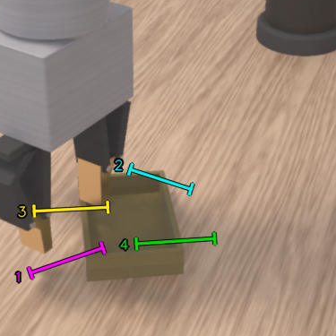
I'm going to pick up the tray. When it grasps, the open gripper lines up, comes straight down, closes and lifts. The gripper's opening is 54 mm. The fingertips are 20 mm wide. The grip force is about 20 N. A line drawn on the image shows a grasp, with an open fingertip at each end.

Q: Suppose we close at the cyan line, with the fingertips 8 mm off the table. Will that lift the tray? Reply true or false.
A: false
